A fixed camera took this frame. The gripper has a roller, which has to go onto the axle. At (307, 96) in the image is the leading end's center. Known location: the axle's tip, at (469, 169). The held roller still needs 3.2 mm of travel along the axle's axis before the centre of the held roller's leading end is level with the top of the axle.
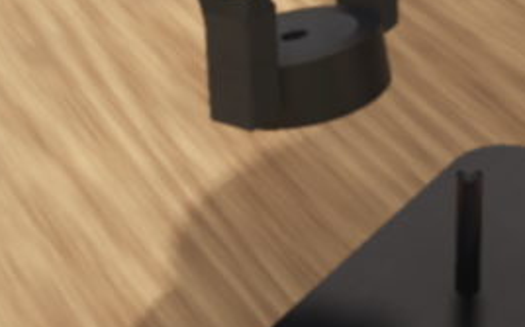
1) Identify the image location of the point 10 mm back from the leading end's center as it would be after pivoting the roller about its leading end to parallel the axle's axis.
(305, 45)
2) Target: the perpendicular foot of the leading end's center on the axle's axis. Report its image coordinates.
(469, 152)
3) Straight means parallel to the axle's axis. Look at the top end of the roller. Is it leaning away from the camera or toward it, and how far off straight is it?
Away from the camera, 7 degrees
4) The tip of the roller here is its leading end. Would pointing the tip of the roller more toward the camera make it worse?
Yes
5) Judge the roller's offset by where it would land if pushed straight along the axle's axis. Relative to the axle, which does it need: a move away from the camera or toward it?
toward
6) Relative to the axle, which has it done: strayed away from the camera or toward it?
away
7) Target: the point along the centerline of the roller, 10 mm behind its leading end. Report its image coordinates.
(296, 44)
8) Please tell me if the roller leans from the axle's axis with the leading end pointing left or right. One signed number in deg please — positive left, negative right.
-10
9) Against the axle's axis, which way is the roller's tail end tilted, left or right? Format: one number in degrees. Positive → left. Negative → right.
10
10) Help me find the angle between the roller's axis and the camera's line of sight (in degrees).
70°
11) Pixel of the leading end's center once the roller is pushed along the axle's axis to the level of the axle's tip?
(307, 112)
